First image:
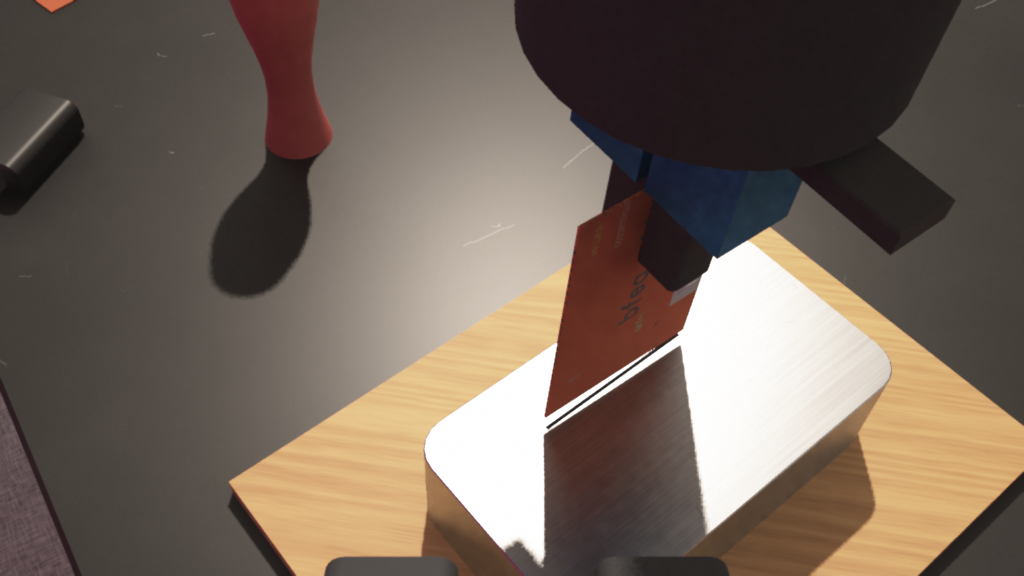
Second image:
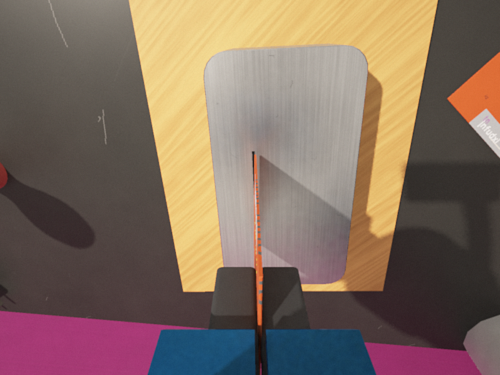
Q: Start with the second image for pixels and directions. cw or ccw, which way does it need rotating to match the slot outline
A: ccw
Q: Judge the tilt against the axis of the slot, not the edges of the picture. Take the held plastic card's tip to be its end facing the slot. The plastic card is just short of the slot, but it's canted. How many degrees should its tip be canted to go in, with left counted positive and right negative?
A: -2°
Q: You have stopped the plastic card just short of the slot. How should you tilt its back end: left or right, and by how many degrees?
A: Left, 2°
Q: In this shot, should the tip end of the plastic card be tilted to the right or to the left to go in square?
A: It should be tilted to the right.
